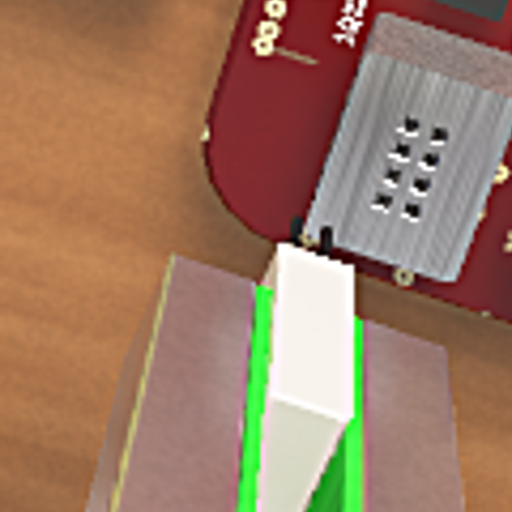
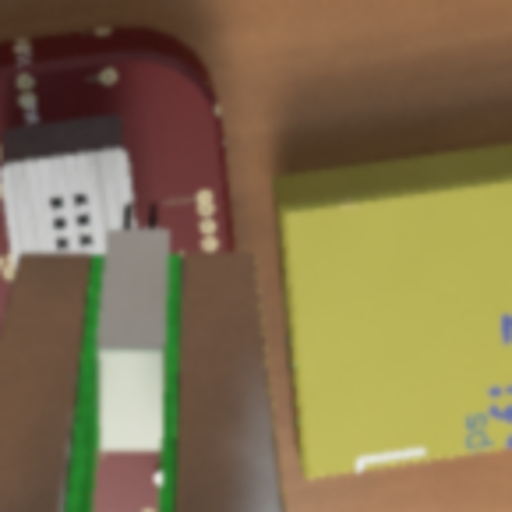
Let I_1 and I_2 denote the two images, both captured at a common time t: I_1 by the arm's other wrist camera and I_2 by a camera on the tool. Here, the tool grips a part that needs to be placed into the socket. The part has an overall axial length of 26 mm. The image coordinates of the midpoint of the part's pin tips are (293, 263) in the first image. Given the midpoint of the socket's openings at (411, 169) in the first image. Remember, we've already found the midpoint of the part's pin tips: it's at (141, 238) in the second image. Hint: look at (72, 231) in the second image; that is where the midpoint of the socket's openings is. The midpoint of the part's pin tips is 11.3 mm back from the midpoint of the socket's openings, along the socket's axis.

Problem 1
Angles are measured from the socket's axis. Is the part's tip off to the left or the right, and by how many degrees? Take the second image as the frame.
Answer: The right, 7°
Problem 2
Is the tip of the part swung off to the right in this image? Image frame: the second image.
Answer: Yes.
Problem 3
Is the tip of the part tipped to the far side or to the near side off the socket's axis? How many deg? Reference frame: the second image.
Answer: Near side, 1°
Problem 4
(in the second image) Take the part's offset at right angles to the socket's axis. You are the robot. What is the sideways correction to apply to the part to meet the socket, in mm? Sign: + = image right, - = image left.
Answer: -7.1 mm
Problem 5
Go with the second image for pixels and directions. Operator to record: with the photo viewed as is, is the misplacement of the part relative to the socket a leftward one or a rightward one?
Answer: Rightward
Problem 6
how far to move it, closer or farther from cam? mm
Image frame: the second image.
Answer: farther, 5.1 mm
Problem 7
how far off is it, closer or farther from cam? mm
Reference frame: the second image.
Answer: closer, 5.1 mm
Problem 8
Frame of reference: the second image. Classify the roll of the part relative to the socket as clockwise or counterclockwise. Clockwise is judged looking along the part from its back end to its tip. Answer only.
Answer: Clockwise
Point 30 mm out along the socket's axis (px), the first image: (368, 374)
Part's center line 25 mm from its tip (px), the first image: (282, 459)
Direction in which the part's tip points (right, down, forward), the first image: [0.00, -0.36, 0.93]
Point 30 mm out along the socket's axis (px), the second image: (87, 403)
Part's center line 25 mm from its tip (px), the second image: (131, 394)
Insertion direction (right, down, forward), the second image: [-0.11, -0.34, 0.93]
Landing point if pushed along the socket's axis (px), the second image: (133, 182)
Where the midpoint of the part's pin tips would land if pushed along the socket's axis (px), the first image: (313, 192)
